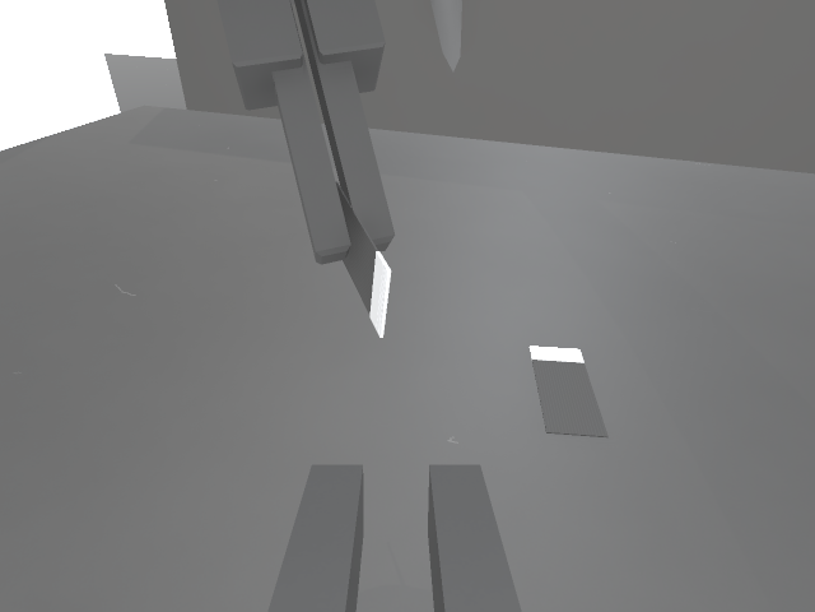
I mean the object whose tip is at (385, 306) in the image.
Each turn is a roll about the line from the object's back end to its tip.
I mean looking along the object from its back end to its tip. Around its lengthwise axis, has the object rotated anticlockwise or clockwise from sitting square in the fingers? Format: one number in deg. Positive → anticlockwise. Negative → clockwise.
+10
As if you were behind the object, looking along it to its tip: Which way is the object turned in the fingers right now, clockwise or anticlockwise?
Anticlockwise
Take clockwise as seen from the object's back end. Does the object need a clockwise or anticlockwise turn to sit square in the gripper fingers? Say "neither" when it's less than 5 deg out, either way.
Clockwise
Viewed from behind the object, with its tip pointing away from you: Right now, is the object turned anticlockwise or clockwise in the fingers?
Anticlockwise
